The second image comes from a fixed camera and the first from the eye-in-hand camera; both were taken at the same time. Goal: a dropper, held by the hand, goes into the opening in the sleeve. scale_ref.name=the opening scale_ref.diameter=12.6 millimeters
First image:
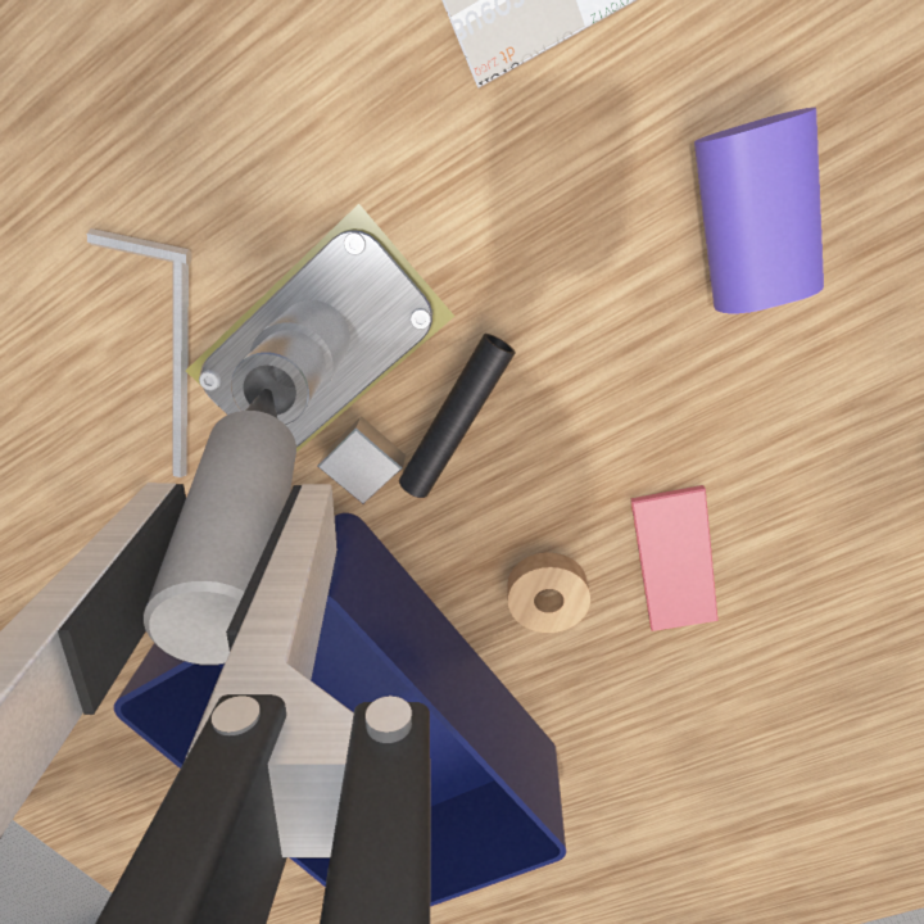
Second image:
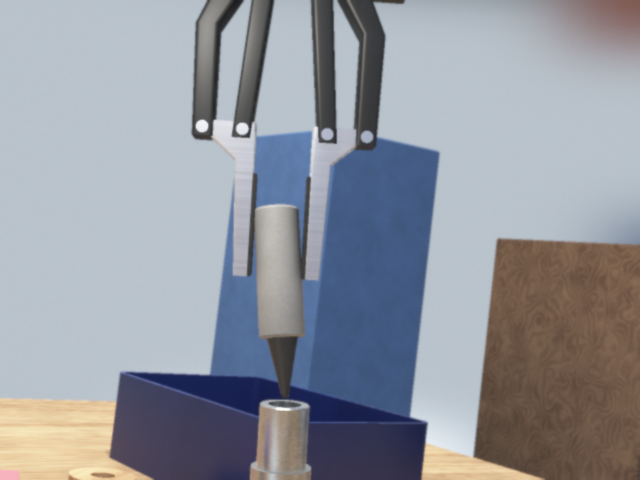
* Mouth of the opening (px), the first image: (269, 390)
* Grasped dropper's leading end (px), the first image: (267, 393)
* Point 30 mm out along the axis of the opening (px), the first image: (231, 437)
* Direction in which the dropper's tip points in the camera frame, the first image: [-0.12, -0.56, 0.82]
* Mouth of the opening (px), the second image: (284, 404)
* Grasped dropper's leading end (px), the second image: (285, 397)
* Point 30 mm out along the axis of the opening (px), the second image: (289, 324)
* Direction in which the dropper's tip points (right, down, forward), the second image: [0.06, 0.98, -0.17]
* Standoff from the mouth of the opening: 2.4 mm
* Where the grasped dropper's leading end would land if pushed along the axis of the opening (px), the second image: (284, 404)
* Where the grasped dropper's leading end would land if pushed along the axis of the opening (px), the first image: (269, 390)

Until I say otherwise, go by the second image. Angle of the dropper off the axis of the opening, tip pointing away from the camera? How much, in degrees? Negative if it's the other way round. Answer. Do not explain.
-10

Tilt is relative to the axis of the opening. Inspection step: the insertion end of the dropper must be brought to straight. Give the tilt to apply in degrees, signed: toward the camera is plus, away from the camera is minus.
-10°

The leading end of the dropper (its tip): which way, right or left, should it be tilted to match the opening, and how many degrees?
Left, 6°
